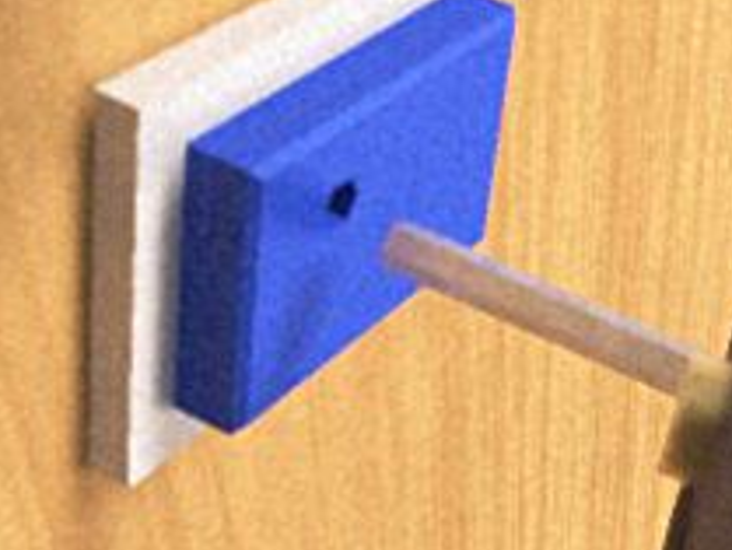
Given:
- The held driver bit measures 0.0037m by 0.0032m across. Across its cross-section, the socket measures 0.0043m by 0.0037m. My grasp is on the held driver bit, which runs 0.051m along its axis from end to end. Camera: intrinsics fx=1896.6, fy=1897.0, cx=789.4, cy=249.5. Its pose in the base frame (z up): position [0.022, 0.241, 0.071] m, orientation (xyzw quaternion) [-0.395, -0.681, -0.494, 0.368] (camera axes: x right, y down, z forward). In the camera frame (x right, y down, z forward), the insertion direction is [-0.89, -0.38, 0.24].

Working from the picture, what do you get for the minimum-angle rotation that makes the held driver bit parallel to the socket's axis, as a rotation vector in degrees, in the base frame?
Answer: [-2, 1, 0]

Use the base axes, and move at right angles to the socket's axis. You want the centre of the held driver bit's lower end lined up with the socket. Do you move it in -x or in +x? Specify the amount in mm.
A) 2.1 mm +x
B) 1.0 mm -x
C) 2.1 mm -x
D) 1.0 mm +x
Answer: B

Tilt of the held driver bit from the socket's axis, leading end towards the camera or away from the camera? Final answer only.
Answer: Away

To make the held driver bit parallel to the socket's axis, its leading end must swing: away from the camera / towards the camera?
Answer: Towards

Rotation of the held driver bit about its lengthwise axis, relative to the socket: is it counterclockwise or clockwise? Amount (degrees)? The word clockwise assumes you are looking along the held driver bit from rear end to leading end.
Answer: Can't tell exactly from this view: probably between 23° clockwise and 9° counterclockwise. A closer look or another angle would help.

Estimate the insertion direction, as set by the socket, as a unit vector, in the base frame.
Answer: [0.00, 0.00, -1.00]

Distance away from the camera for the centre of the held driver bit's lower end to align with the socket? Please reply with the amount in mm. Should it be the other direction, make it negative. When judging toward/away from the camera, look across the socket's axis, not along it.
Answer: -0.7

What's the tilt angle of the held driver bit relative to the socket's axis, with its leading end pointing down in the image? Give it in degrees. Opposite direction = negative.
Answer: 1
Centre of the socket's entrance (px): [340, 204]
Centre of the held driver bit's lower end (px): [391, 243]
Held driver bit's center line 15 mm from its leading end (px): [573, 323]
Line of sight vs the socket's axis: 63°
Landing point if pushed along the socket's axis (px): [339, 219]
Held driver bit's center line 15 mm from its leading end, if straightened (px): [575, 326]
